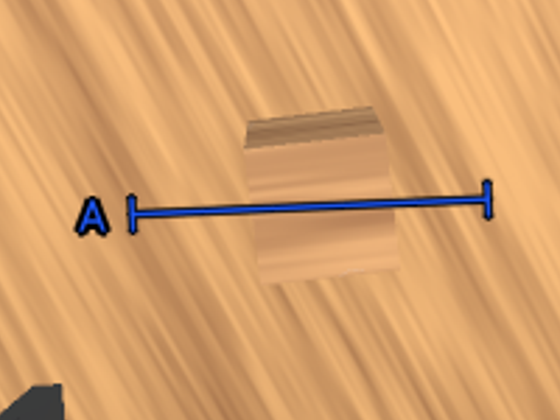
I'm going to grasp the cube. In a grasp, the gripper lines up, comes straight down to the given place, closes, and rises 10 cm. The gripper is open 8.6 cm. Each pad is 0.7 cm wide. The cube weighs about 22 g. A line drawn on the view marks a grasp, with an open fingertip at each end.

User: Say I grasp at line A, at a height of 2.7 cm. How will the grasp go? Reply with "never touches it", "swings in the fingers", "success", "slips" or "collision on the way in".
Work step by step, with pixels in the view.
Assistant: Open fingertips: (132, 214) and (487, 199)
Way in: clear.
The fingers overlap it by 0.6 cm from their tips.
Width at the pads: 3.3 cm
Once gripped, the pads press on it head-on.
Weight: about 22 g
Center of mass: (319, 191), 0.1 cm horizontally from the middle of where it's gripped
The pads can hold that.
Answer: success
